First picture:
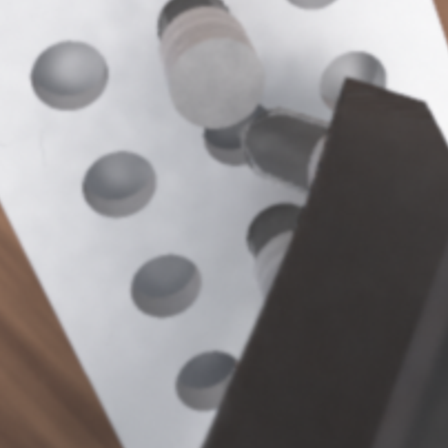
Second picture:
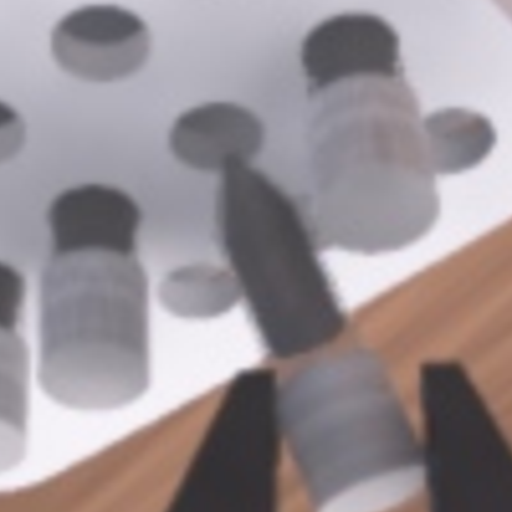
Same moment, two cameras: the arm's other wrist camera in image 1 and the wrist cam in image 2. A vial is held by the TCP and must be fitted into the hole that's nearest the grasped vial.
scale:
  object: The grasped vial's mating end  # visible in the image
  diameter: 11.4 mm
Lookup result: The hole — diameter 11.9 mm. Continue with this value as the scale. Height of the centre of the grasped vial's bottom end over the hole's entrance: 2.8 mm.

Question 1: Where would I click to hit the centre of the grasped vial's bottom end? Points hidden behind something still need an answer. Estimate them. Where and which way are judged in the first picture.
(246, 133)
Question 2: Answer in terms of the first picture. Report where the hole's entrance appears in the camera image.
(239, 133)
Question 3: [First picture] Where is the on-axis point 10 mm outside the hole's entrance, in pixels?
(249, 158)
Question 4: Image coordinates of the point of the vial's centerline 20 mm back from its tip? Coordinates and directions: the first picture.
(306, 154)
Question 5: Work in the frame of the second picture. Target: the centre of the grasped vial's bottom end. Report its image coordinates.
(229, 155)
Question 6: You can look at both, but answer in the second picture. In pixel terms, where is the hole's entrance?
(216, 137)
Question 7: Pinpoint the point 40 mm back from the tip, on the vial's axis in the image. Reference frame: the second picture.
(352, 442)
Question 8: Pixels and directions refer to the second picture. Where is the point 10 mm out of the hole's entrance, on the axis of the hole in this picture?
(221, 196)
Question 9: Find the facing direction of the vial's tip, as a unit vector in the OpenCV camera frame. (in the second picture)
[-0.36, -0.77, 0.53]
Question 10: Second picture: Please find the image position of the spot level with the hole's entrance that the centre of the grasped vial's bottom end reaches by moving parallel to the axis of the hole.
(227, 139)
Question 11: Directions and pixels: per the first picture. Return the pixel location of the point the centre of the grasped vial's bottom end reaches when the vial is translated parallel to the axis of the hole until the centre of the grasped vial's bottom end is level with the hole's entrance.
(243, 126)
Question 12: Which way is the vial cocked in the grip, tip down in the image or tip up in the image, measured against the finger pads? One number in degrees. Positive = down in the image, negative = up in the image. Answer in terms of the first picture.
20
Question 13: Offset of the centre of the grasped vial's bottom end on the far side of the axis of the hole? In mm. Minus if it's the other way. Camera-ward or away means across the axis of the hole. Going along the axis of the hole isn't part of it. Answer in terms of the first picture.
-1
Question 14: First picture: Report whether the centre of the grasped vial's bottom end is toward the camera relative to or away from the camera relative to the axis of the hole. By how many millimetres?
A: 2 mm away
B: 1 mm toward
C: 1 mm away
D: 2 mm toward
B
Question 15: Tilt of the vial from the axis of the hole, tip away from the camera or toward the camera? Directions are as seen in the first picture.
Away
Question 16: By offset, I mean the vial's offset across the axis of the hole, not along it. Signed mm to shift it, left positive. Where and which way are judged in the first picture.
1 mm
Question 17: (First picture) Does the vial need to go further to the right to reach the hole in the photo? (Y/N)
N
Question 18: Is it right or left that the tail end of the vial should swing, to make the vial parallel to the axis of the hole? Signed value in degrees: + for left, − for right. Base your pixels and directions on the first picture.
21
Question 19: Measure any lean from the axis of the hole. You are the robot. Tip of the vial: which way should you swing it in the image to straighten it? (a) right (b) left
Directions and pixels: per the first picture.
a
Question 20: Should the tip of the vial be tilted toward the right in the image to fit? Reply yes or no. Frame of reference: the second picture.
yes
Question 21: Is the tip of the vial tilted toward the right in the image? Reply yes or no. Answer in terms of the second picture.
no
